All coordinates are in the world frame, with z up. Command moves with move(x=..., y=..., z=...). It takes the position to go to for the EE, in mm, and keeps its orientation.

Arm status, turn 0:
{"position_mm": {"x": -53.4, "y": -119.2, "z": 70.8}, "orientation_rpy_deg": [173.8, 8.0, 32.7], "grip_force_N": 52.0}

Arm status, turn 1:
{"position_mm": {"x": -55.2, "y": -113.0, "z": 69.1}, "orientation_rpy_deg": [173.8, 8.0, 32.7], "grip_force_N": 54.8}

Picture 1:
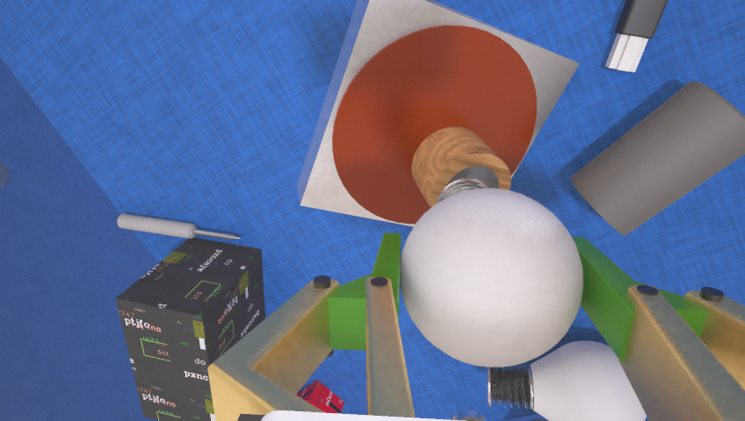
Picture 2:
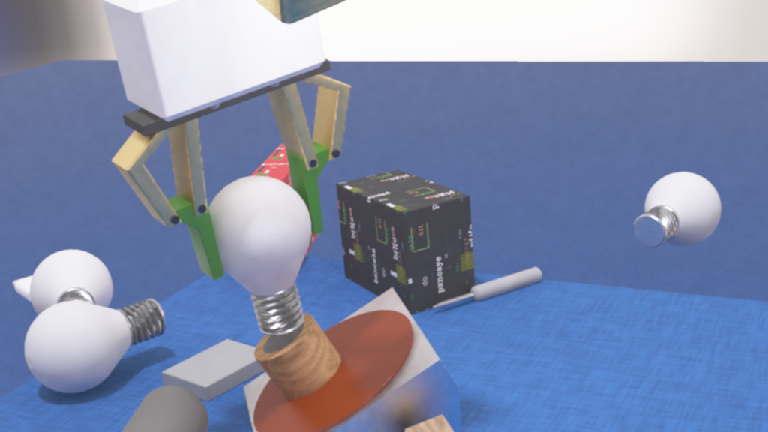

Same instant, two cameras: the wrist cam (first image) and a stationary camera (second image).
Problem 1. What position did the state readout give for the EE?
{"x": -55.2, "y": -113.0, "z": 69.1}

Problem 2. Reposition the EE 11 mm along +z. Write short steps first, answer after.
Now at {"x": -55.2, "y": -113.0, "z": 69.1}
Move by {"x": 0.0, "y": 0.0, "z": 11.0}
x: -55.2 + 0.0 = -55.2
y: -113.0 + 0.0 = -113.0
z: 69.1 + 11.0 = 80.1
Answer: move(x=-55.2, y=-113.0, z=80.1)

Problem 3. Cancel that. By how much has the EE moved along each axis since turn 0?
{"x": -1.8, "y": 6.2, "z": -1.7}
